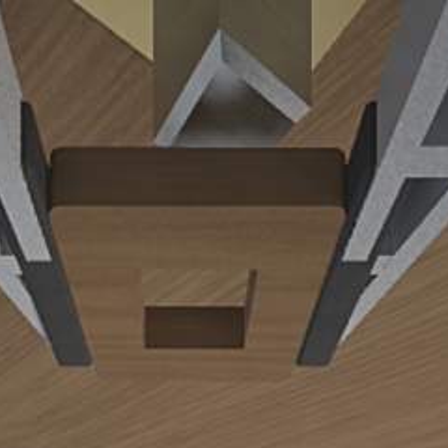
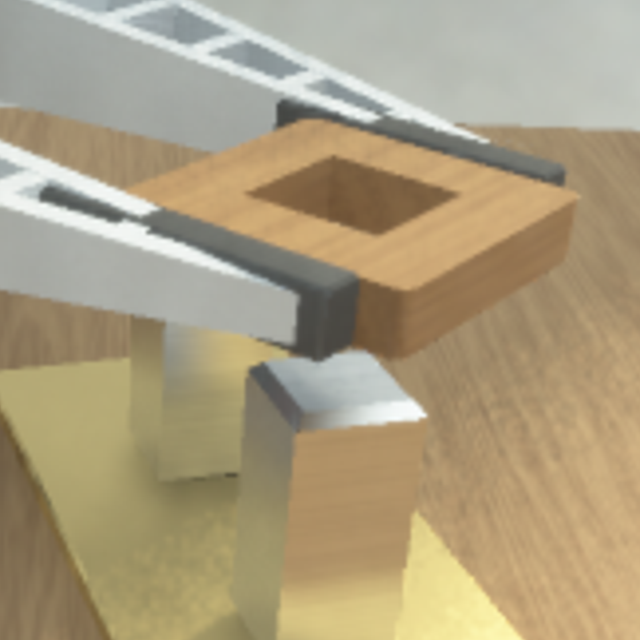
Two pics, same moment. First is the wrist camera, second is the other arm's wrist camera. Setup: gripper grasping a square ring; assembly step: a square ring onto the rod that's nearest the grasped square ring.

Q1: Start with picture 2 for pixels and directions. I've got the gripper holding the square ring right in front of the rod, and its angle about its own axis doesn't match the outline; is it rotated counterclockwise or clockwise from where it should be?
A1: It's rotated 34° counterclockwise from where it should be.
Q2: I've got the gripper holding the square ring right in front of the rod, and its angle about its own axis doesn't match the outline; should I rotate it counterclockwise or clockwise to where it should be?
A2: Rotate it 34° clockwise.
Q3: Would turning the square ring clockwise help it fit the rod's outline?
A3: Yes.
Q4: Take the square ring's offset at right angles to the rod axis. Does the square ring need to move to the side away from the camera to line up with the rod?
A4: Yes
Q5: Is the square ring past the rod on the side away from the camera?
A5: No
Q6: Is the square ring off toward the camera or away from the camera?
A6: toward the camera
